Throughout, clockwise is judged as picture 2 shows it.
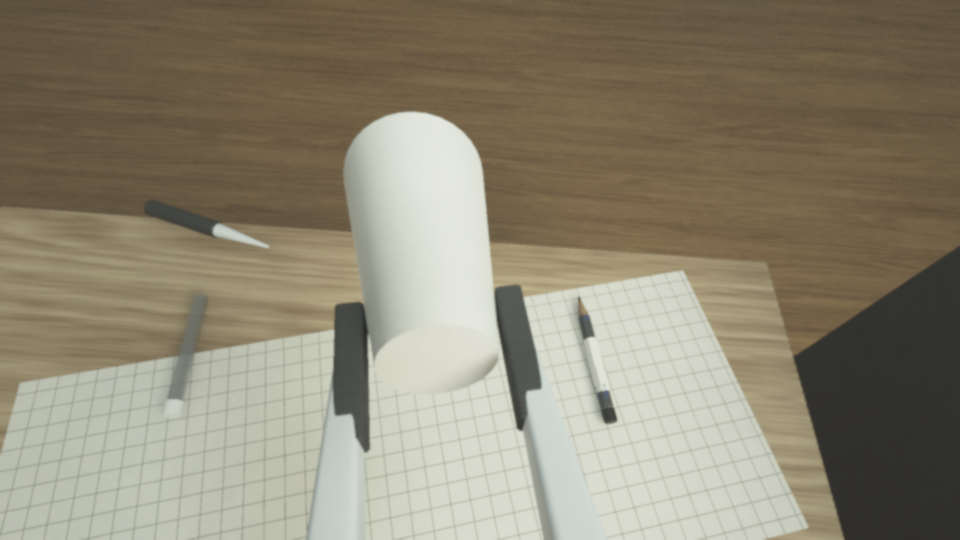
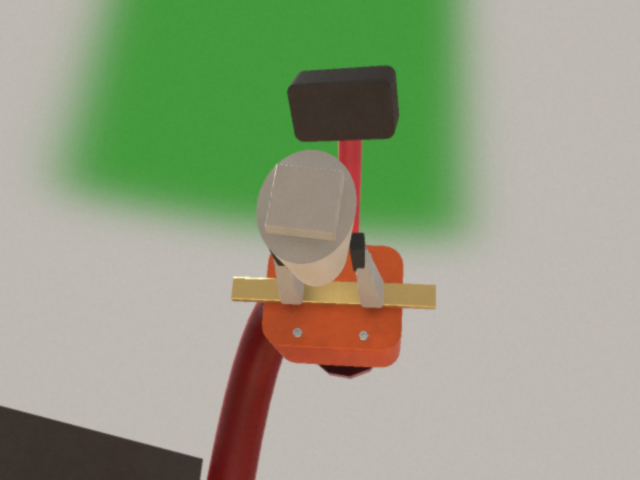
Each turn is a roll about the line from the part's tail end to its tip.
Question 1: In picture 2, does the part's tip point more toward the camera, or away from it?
toward

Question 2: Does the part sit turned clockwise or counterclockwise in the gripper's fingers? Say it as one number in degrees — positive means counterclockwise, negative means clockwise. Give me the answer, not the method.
-4.9

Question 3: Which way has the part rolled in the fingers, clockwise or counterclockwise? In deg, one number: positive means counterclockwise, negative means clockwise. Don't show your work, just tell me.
-4.9

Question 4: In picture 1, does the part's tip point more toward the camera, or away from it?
away
